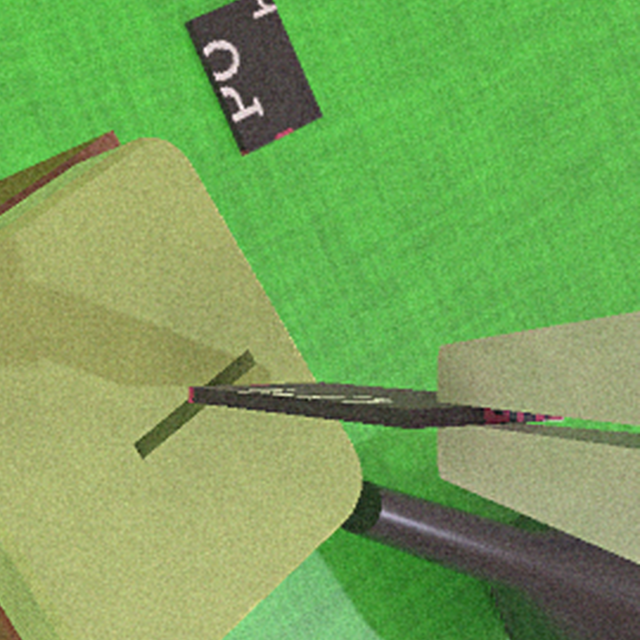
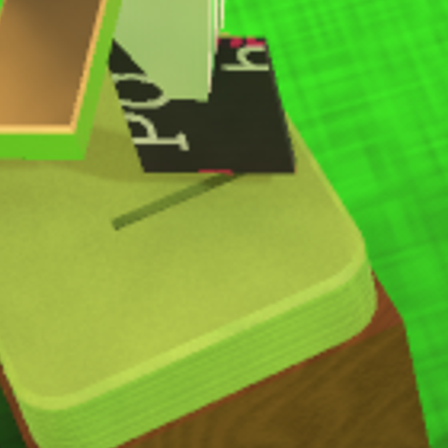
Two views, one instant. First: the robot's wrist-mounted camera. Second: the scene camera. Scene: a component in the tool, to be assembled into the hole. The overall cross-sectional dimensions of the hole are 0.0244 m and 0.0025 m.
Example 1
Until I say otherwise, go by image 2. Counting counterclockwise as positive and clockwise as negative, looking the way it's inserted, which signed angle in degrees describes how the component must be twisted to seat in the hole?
31°

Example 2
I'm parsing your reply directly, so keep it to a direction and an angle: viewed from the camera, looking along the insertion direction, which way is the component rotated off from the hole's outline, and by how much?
clockwise 31°

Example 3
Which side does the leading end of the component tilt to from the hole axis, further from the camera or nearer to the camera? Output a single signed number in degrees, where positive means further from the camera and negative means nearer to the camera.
+6

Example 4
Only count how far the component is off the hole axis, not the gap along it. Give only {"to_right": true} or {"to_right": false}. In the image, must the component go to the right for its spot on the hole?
{"to_right": false}

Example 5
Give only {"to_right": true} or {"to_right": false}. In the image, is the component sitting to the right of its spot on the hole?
{"to_right": true}

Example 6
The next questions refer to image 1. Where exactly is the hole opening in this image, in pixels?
(196, 402)

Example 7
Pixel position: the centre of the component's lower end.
(256, 391)

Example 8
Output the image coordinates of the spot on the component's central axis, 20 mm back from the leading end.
(389, 405)

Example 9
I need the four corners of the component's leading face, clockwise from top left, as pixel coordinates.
(187, 386), (322, 381), (322, 396), (187, 402)

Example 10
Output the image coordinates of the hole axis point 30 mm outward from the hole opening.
(384, 398)

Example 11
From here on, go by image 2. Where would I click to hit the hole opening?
(185, 194)

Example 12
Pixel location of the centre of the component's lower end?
(220, 168)

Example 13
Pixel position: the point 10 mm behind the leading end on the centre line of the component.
(209, 130)

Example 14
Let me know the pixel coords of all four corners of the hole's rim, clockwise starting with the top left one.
(110, 220), (253, 158), (259, 168), (115, 230)

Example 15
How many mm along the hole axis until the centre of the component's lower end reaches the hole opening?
4.6 mm

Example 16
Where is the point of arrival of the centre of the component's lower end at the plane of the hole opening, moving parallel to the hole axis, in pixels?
(225, 188)

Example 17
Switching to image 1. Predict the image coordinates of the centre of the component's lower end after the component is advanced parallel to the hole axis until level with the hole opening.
(232, 392)
